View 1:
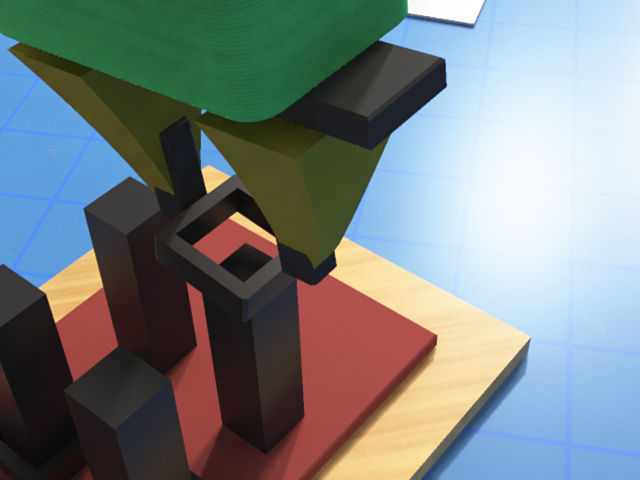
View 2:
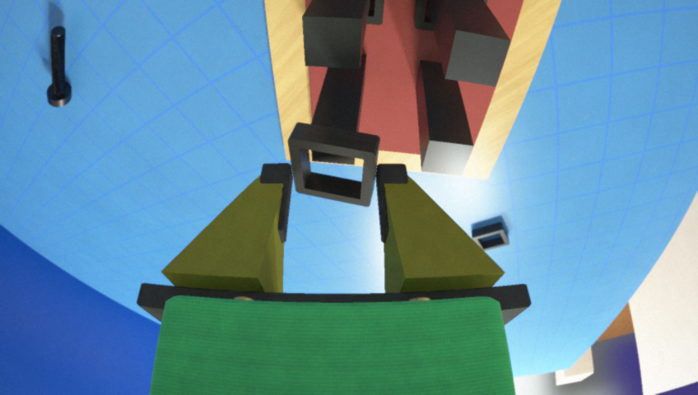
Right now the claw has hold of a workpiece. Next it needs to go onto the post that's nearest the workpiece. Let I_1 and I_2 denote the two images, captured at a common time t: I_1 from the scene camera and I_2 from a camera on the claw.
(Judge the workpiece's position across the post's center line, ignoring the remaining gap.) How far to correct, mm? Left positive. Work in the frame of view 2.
2.0 mm

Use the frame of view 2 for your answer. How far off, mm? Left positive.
-2.0 mm

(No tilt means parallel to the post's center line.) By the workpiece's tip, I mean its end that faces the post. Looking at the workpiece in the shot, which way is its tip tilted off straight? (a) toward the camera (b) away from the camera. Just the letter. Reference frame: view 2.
a

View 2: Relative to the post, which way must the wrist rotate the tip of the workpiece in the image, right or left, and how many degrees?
Left, 7 degrees
